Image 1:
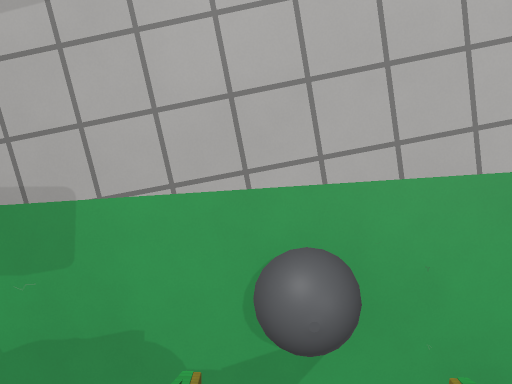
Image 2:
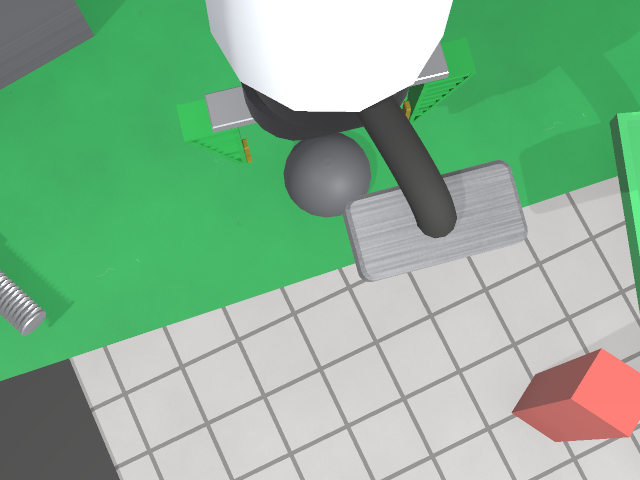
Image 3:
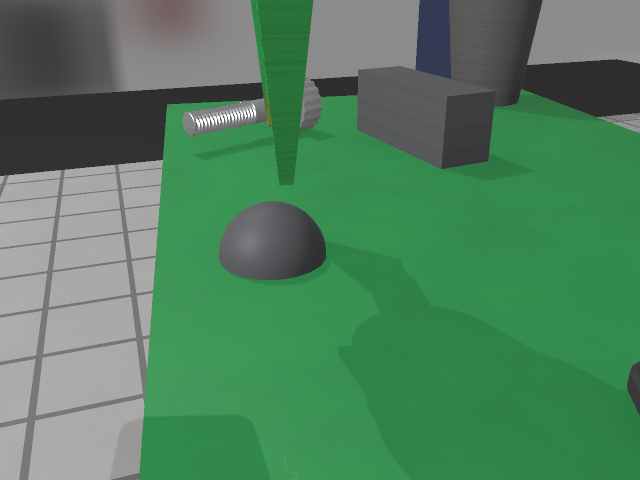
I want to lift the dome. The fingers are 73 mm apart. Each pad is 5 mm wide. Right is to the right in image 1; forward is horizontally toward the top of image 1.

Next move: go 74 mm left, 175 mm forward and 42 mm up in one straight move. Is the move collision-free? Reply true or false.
true
